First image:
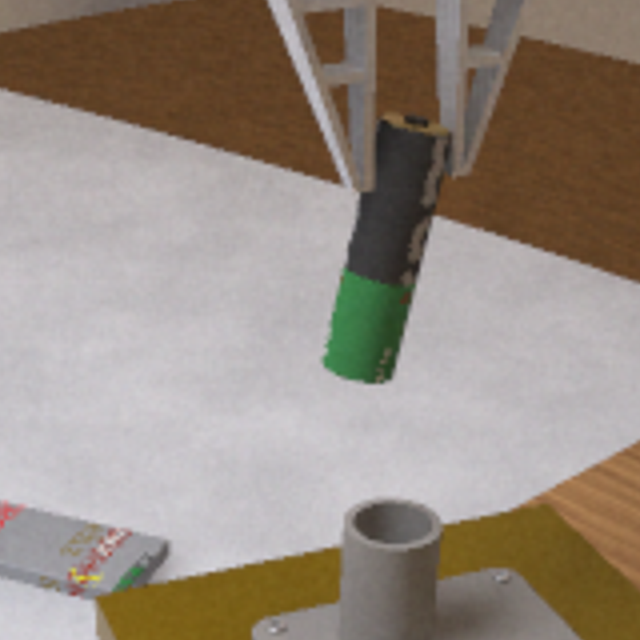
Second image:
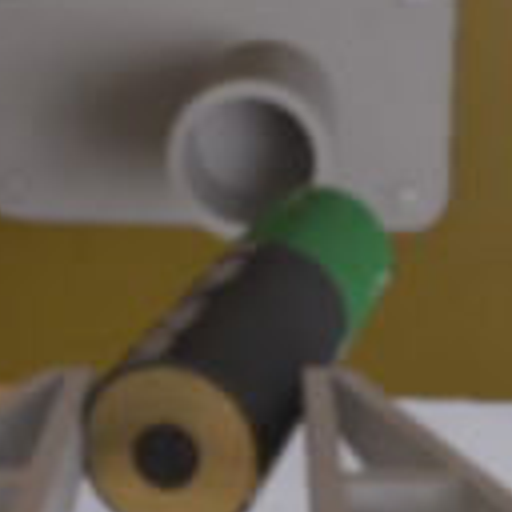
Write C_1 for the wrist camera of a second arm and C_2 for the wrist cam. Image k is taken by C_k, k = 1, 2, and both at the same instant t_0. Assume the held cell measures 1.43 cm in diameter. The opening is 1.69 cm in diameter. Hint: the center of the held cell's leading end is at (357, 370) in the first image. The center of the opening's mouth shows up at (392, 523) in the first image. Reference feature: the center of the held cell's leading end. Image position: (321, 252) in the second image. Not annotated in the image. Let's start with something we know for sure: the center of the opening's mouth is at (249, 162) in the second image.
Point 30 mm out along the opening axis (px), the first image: (400, 395)
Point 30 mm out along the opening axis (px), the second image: (229, 230)
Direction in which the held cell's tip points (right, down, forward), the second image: [0.26, -0.20, 0.95]
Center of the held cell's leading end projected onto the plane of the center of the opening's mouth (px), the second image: (329, 162)
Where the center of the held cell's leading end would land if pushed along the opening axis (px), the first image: (349, 532)
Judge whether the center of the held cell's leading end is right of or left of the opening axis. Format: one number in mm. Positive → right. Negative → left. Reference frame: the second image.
10.0
